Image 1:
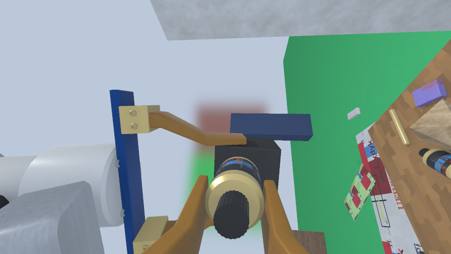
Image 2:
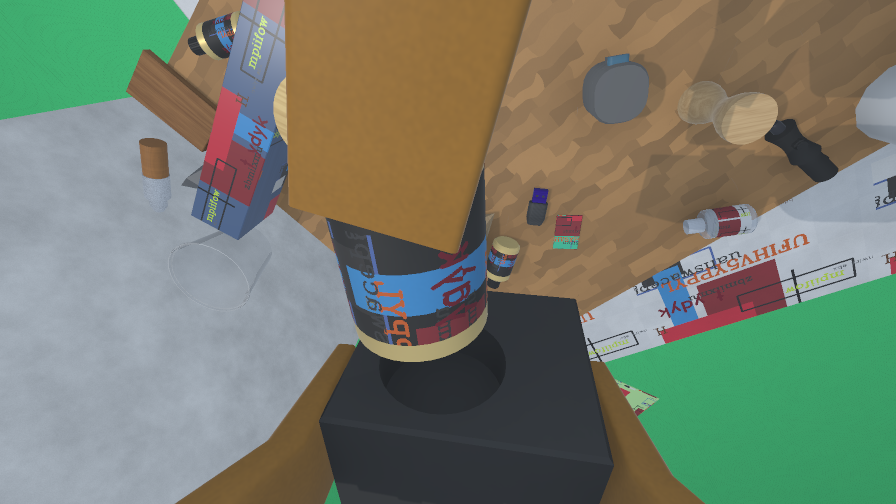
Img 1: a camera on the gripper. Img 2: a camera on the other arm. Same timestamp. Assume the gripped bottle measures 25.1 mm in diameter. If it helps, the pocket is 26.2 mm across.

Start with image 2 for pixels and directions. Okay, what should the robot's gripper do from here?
Swing the gripped bottle's tail end 4° right, pivoting on its leading end. Shift the gripped bottle 3.7 mm right. Then push it straight in.
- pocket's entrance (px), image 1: x=239, y=175
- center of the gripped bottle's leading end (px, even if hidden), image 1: x=238, y=176
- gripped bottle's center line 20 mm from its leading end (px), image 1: x=236, y=188
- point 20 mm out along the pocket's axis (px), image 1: x=238, y=189
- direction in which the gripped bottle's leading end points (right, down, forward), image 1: [0.12, -0.05, 0.99]
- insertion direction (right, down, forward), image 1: [0.10, -0.12, 0.99]
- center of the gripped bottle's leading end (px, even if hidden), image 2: x=423, y=319
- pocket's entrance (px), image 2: x=442, y=358
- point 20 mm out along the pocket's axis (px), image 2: x=441, y=279
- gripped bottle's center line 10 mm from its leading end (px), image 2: x=417, y=277
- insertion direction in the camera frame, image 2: [0.00, 0.86, 0.50]
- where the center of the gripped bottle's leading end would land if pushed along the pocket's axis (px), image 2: x=424, y=358
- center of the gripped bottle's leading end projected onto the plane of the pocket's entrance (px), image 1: x=238, y=170

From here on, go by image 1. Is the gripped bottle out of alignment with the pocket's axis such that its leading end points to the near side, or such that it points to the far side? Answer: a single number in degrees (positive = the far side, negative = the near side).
4

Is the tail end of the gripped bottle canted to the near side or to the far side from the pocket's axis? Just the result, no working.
near side
